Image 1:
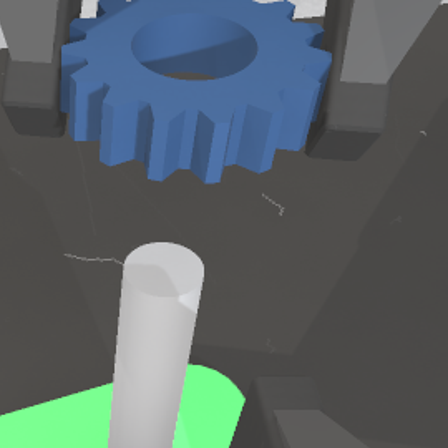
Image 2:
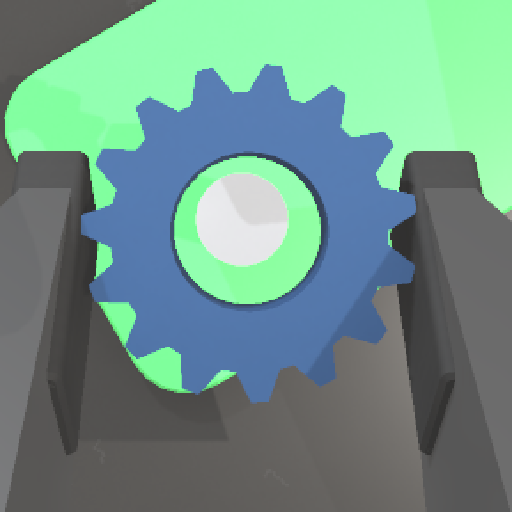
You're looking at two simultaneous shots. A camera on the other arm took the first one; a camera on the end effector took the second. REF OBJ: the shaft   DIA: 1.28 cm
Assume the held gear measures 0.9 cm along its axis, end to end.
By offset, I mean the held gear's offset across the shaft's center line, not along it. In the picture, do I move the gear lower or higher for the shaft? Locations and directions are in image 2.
Move it higher in the picture.
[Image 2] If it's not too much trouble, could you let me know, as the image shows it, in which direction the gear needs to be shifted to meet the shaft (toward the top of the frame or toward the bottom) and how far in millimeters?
Toward the top of the frame, 1 mm
